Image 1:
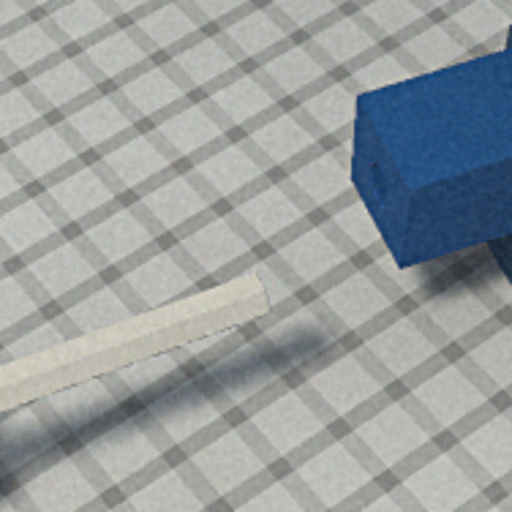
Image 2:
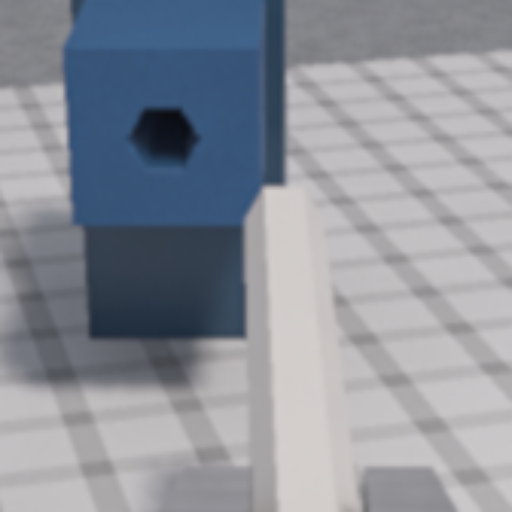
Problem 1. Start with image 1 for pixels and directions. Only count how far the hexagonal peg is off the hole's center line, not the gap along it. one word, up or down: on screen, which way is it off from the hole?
down
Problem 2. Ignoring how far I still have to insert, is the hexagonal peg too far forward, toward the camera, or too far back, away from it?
It's too far forward.
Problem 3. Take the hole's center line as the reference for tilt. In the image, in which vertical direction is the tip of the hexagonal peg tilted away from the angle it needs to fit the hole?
Up
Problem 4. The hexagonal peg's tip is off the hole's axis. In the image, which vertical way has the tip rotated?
Up
